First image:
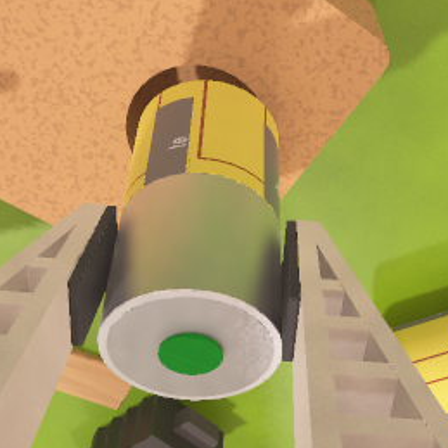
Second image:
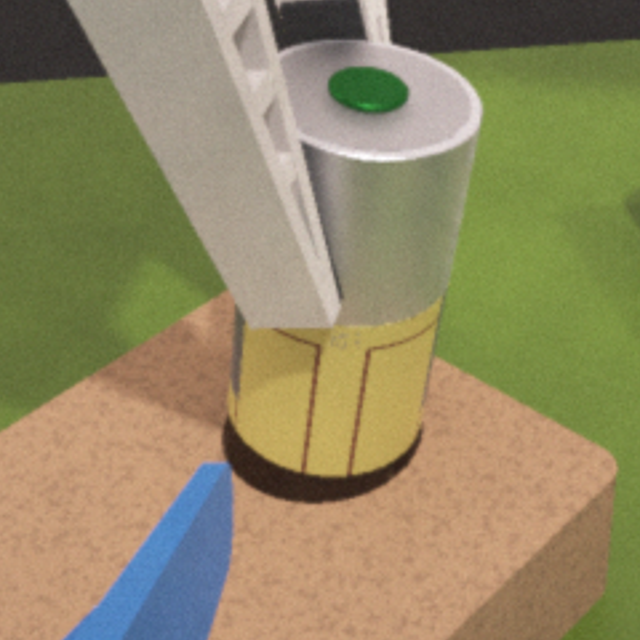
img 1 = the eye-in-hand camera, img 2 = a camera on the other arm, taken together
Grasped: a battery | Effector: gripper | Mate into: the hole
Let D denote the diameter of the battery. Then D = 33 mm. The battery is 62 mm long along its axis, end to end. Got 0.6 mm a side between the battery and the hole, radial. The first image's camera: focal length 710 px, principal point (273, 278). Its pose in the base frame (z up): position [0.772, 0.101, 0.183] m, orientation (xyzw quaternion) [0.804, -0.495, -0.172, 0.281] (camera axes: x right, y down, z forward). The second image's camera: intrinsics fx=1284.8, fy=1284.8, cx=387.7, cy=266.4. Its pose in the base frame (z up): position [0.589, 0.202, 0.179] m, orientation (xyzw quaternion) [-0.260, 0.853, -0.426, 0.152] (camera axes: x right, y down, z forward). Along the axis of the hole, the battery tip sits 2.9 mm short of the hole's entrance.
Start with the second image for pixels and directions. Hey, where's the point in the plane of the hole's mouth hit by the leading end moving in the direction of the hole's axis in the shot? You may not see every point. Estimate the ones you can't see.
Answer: (326, 418)
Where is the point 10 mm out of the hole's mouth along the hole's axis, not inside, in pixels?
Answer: (317, 385)
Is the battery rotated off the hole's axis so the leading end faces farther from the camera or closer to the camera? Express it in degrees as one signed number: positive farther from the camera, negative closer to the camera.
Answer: 2
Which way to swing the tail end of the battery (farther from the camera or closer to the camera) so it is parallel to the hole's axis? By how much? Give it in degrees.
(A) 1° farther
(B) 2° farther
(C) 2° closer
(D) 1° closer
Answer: B
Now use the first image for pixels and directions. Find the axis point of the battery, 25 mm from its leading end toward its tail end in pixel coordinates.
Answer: (202, 213)
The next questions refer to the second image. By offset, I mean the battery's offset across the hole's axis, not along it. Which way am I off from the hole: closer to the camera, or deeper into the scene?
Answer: Deeper into the scene.
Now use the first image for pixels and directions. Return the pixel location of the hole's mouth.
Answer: (197, 134)
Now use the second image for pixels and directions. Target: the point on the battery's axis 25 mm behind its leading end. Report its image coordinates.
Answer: (340, 291)
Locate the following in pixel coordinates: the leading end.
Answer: (325, 405)
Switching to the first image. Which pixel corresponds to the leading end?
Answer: (208, 140)
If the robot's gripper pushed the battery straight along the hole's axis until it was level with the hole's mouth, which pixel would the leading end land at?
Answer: (209, 134)
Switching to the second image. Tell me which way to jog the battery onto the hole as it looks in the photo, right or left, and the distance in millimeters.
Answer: Left, 1 millimeter
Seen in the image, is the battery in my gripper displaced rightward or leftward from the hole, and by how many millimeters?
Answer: Rightward, 1 mm
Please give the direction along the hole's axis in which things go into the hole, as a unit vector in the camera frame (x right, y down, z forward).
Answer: [0.04, 0.81, 0.59]
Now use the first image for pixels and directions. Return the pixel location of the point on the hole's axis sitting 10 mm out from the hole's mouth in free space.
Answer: (194, 154)
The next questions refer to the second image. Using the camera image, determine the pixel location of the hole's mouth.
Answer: (322, 429)
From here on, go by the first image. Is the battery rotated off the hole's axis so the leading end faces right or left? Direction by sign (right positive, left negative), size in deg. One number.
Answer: -2
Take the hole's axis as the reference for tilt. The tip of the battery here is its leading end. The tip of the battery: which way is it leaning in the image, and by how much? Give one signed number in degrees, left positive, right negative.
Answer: 2°
